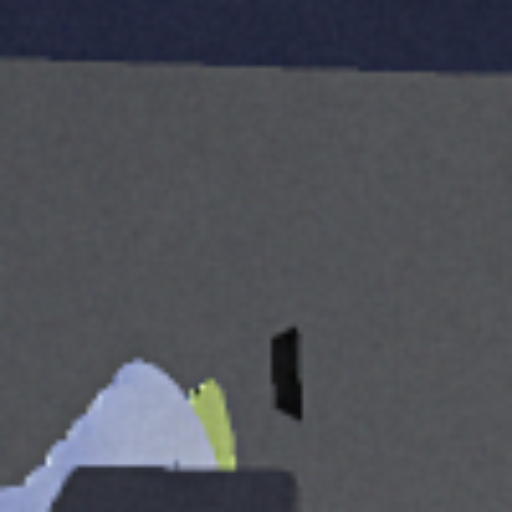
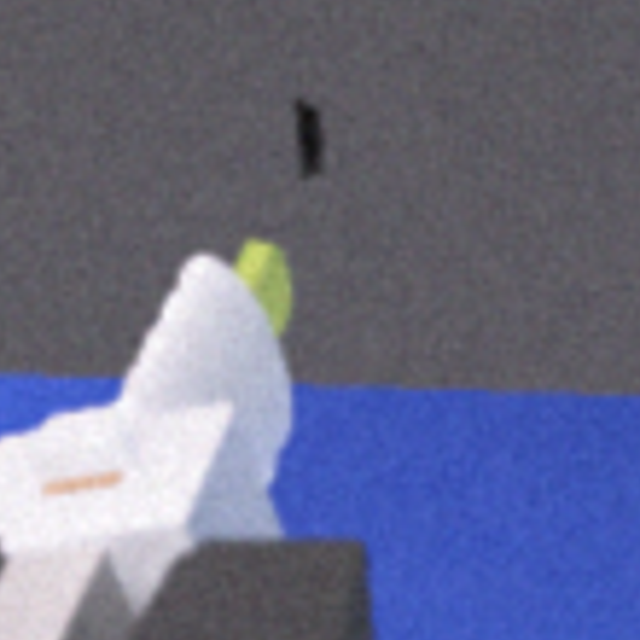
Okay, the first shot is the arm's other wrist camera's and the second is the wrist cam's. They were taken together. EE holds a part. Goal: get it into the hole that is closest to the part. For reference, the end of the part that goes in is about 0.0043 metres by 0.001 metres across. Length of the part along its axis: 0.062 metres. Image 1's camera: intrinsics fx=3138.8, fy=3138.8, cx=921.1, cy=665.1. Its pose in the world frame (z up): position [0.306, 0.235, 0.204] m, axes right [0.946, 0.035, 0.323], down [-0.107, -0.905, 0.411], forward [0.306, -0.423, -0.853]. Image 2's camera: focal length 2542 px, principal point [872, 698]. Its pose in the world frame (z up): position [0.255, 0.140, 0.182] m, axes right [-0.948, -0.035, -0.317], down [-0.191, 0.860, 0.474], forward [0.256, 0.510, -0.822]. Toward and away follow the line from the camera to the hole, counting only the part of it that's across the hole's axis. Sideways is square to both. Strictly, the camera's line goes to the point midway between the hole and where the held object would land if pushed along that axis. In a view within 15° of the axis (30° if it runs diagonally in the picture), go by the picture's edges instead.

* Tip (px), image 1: [221, 413]
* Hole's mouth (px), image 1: [286, 373]
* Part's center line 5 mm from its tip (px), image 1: [197, 447]
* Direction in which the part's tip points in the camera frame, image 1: [-0.01, -0.36, 0.93]
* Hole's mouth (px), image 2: [309, 139]
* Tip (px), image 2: [280, 260]
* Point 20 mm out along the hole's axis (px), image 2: [227, 277]
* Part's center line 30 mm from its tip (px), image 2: [133, 582]
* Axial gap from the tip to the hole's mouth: 12 mm
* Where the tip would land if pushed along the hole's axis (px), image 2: [323, 182]
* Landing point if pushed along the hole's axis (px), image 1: [271, 324]

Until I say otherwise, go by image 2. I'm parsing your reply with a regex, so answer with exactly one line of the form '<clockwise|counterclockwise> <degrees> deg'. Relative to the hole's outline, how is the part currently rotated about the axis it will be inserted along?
counterclockwise 12 deg

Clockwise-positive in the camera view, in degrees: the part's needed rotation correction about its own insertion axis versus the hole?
12°

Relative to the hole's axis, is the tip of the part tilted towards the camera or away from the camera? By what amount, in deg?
Towards, 4 degrees

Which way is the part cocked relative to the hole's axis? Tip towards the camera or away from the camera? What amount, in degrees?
Towards, 4 degrees

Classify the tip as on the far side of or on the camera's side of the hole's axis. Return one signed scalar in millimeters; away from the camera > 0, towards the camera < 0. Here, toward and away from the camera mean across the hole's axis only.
2

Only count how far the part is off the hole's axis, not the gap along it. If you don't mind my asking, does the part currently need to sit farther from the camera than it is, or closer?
closer

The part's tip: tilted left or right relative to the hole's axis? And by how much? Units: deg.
Left, 2 degrees

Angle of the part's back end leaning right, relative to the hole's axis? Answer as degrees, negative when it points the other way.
2
